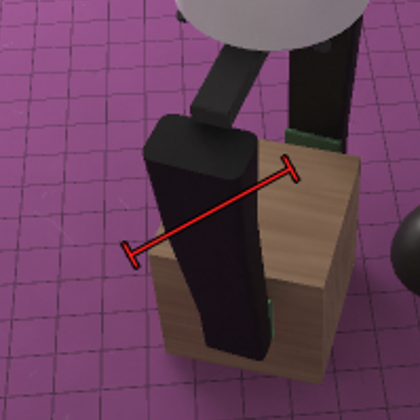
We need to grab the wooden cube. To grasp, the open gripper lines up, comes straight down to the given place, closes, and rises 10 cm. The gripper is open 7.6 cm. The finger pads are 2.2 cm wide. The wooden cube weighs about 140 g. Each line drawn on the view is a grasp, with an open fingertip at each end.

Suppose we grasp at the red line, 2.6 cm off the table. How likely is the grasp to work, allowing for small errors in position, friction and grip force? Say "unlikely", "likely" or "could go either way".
unlikely
